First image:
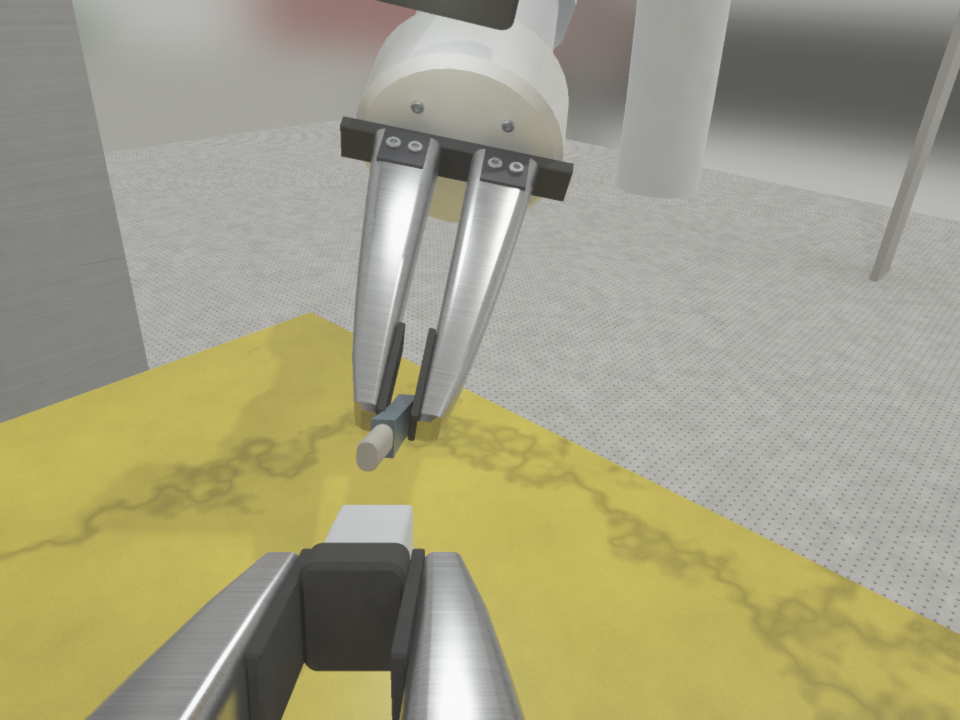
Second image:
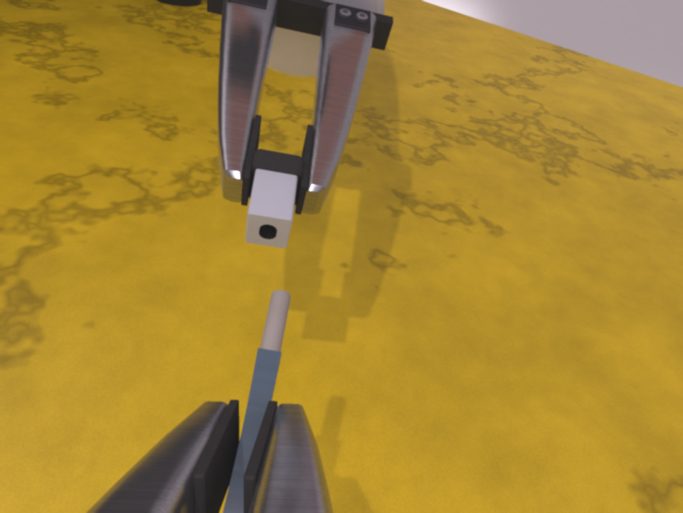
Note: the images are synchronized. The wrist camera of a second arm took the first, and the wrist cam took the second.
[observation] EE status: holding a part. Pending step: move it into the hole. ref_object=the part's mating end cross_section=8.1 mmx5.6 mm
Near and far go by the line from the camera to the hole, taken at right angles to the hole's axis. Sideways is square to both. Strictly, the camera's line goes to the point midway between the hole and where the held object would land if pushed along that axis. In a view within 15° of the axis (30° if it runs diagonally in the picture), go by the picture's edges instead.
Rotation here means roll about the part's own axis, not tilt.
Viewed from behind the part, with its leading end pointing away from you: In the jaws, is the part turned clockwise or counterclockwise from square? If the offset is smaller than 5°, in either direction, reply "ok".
clockwise
